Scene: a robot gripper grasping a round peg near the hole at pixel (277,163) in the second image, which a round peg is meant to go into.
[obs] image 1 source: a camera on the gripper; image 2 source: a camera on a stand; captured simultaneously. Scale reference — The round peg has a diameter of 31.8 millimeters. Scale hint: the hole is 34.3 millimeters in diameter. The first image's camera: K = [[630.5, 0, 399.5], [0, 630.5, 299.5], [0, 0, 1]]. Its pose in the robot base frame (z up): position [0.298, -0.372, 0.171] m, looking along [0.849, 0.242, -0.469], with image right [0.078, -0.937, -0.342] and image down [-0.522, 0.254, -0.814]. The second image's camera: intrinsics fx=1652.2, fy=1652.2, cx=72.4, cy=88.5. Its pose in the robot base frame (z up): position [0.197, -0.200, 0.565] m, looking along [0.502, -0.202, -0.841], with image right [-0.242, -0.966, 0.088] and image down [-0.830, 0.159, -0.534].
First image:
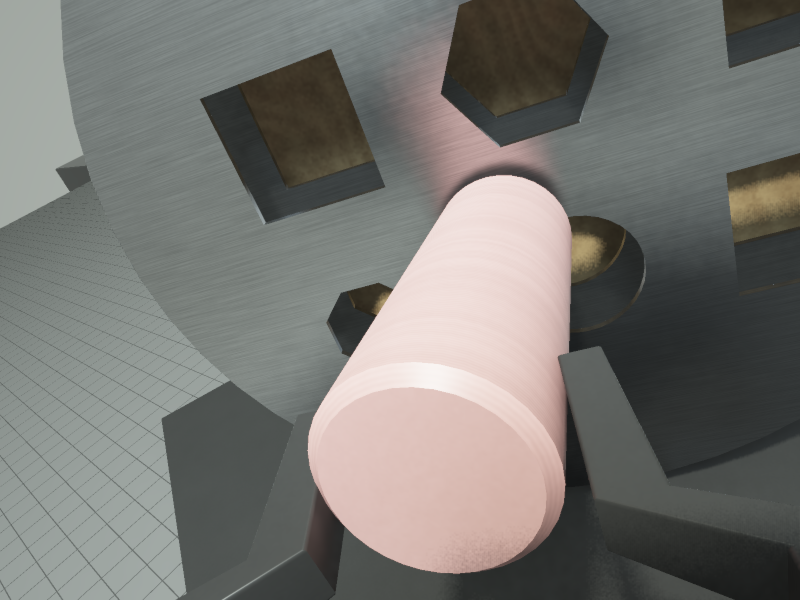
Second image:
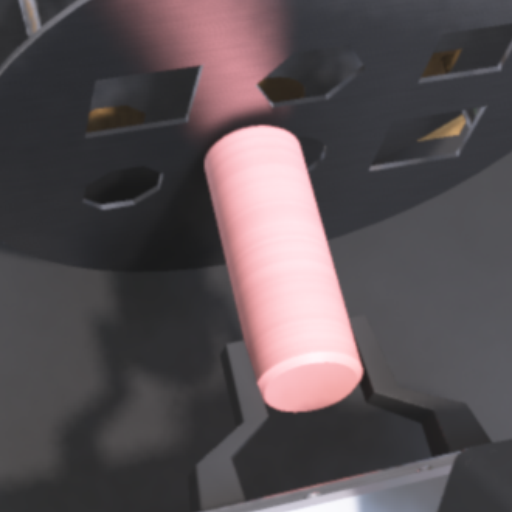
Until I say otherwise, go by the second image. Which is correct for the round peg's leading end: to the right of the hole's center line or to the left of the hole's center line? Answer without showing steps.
Left
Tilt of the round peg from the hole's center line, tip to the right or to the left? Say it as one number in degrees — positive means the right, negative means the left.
3
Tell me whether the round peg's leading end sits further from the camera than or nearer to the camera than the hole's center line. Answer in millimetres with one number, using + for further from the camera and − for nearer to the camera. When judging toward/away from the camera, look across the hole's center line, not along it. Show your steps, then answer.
The second image: tip at (251, 153), hole at (277, 163)
The first image: tip at (503, 238), hole at (575, 277)
Let g be the gap along the axis, d the offset away from the second image's camera, and s the offset to the right in the second image
s ≈ -7.2 mm
In the second image it looks -5.9 mm out along the axis: 0.9 g + 0.44 d = -5.9
In the first image it looks -13.7 mm out along the axis: 0.52 g + 0.81 d - 0.27 s = -13.7
Solving: g = 4.2 mm, d = -22.0 mm
Final answer: -22.0
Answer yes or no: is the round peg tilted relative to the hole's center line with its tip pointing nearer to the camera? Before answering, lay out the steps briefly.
If it were straight, the round peg would be seen about 63° from end-on
It's seen about 53° from end-on
Its back end leans 63 - 53 = 10° nearer to the camera, so its tip points further from the camera
Final answer: No
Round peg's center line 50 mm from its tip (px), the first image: (473, 334)
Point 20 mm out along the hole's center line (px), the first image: (587, 321)
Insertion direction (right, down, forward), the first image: [0.10, -0.53, 0.84]
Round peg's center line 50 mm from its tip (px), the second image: (283, 278)
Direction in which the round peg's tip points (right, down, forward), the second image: [-0.13, -0.75, 0.65]
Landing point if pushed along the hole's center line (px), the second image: (247, 142)
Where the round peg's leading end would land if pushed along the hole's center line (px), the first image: (503, 230)
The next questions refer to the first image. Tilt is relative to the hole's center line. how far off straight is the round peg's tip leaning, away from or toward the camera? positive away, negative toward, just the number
+8°
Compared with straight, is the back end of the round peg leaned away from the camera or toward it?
Toward the camera
